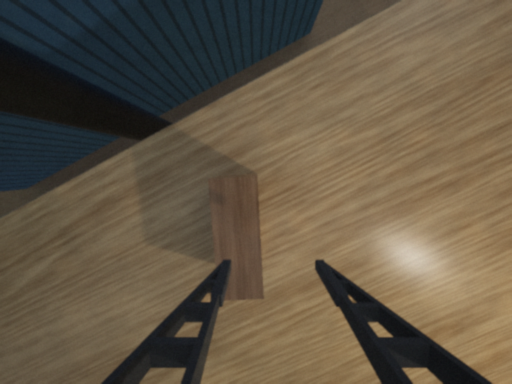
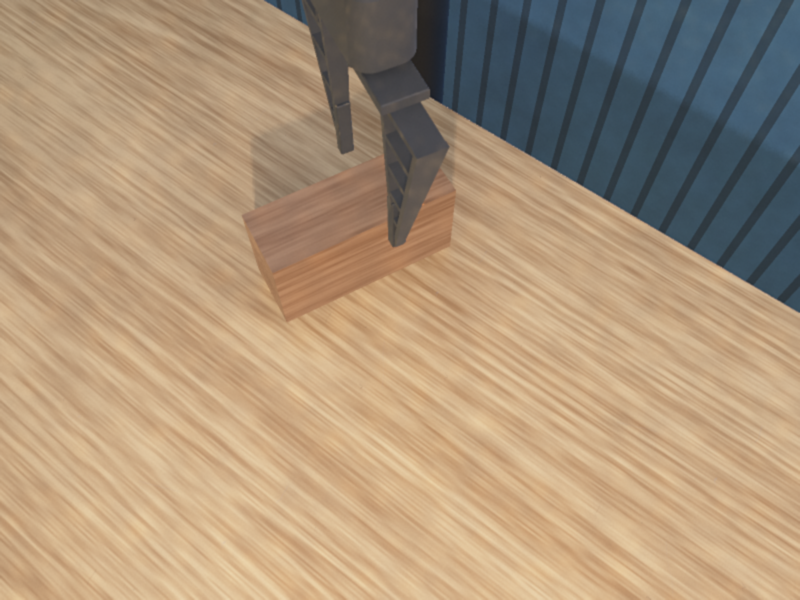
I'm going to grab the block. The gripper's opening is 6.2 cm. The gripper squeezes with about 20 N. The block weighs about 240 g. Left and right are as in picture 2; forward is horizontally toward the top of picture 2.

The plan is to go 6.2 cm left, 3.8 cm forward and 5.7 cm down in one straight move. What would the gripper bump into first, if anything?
The block
